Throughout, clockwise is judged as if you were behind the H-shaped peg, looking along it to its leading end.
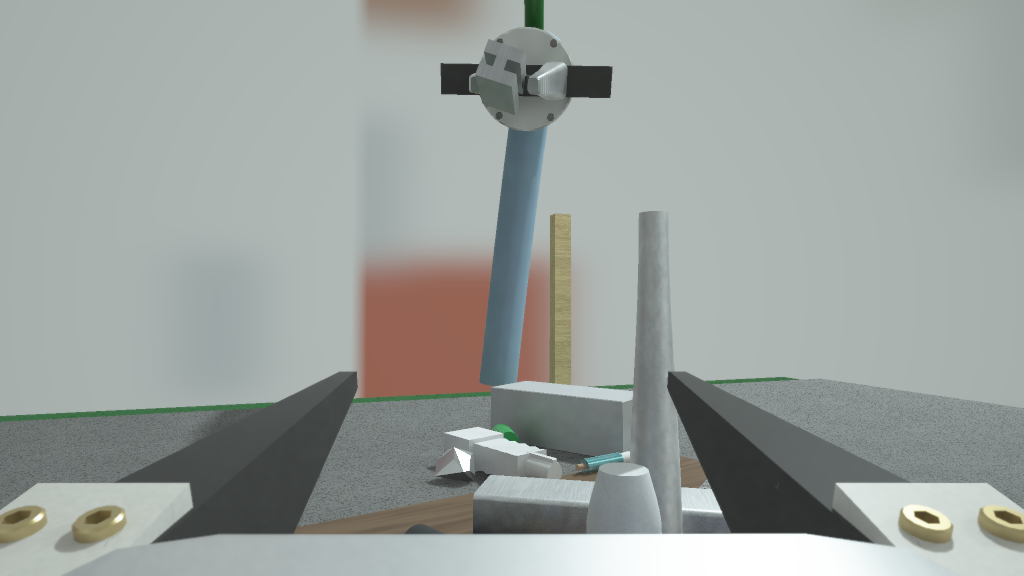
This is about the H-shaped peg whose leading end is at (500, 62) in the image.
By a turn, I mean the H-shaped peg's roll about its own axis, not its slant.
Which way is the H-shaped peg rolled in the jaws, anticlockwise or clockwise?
anticlockwise
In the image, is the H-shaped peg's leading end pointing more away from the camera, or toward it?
toward
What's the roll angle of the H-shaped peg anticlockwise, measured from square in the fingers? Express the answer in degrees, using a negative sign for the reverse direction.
+16.5
